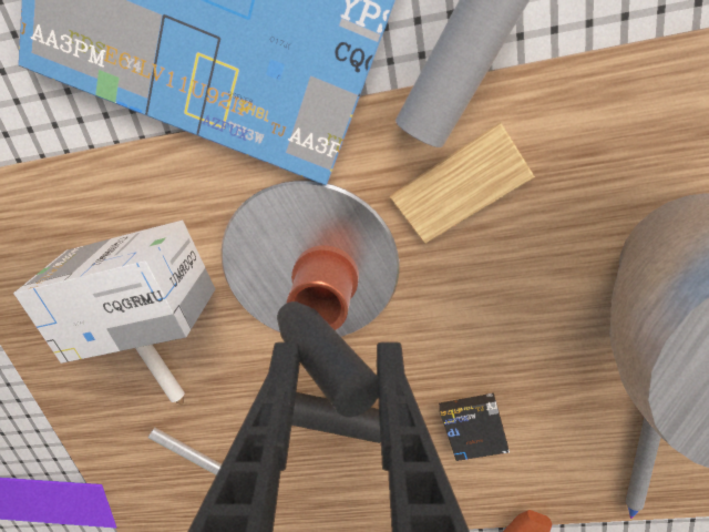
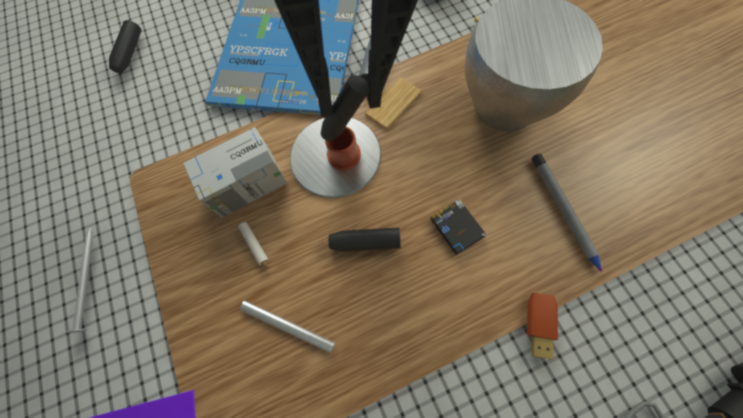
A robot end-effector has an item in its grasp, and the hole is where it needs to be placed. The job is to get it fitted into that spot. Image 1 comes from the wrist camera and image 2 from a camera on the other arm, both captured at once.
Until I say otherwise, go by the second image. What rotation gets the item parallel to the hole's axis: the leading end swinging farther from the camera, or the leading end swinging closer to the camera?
farther
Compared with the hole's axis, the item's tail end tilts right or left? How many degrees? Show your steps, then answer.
Leading end at [327, 135]
50 mm back along its center line: [359, 84]
If it were straight, that would be at [312, 88]
The difference has a component of 46.2 px right
At about 1.68 px/mm, that's 46.2 / 1.68 = 27.5 mm
Its tail end leans asin(27.5 / 50) = 33° that way, so its leading end points left
=> 33 degrees right
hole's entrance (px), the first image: [316, 309]
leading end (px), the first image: [290, 314]
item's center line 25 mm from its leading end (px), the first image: [320, 349]
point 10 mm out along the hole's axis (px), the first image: [312, 324]
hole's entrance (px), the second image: [340, 138]
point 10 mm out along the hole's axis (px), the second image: [338, 131]
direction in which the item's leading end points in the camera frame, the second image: [-0.48, 0.46, 0.75]
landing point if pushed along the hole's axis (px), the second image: [328, 139]
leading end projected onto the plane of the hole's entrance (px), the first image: [293, 305]
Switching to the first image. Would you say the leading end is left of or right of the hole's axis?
left
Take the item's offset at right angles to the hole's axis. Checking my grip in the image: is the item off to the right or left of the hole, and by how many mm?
Left, 8.4 mm
